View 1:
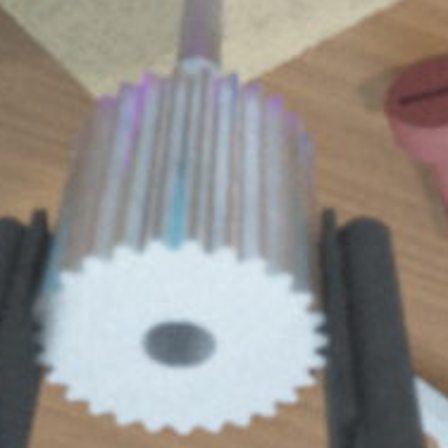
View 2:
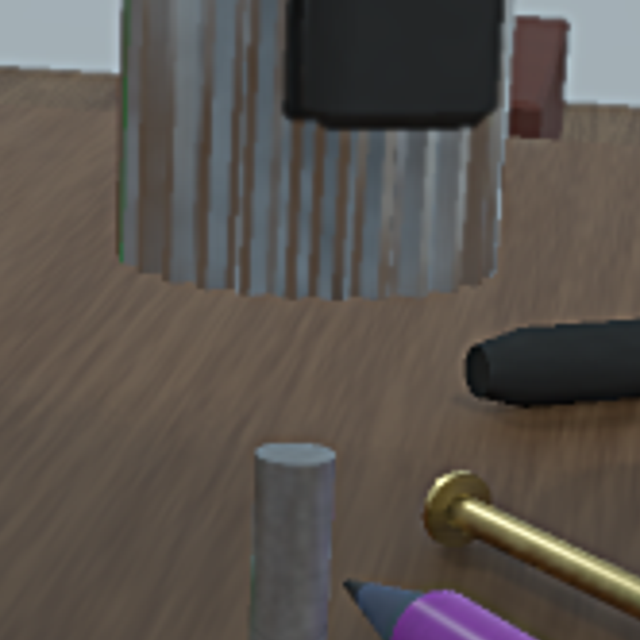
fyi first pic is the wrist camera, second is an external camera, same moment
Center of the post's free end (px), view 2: [295, 453]
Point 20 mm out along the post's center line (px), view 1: [187, 199]
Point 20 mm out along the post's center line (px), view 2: [307, 176]
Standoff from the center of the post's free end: 0.0143 m
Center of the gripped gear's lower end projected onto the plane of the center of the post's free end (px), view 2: [297, 455]
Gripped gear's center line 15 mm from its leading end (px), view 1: [184, 273]
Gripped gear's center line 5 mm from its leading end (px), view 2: [309, 187]
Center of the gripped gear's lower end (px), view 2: [305, 258]
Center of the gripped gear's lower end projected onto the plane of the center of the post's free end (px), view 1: [200, 76]
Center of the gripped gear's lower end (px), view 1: [194, 160]

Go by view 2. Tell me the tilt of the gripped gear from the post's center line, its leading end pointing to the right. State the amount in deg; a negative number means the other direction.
0
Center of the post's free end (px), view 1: [197, 76]
